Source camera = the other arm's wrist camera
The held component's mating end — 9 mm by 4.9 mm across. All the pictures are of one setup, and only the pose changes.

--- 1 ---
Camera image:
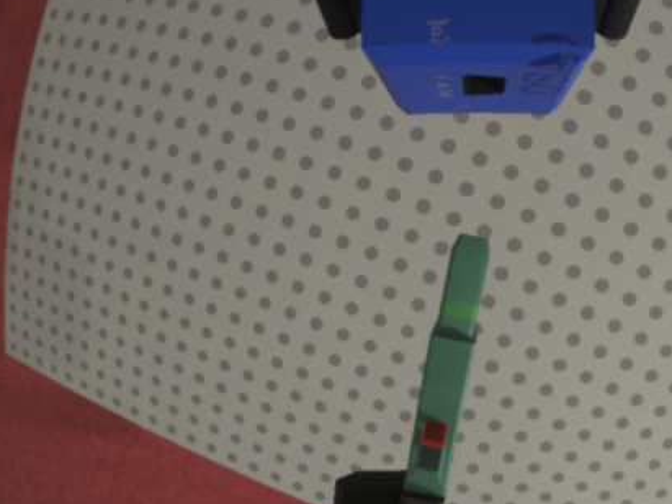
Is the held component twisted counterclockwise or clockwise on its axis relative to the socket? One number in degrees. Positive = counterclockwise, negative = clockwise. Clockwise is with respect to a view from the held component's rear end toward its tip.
0.4
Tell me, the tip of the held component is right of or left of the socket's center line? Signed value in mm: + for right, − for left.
-1.2
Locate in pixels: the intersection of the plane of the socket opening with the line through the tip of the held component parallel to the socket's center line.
(474, 95)

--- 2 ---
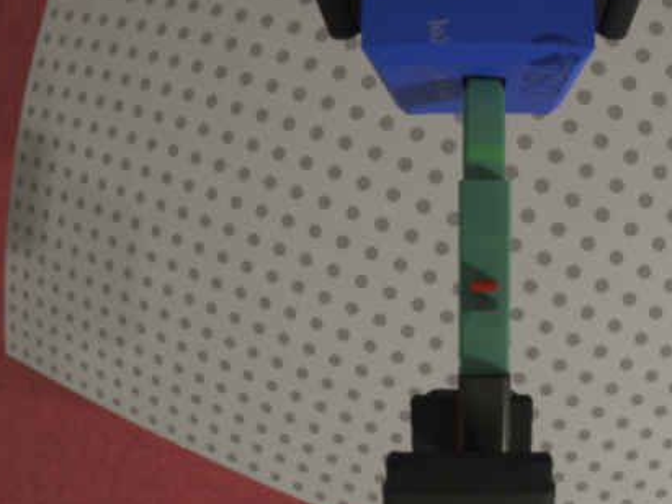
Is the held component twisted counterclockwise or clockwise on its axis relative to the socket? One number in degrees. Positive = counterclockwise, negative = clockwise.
0.0
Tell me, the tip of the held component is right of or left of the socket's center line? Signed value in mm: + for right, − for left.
0.0
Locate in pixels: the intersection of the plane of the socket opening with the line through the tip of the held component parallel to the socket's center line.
(483, 85)
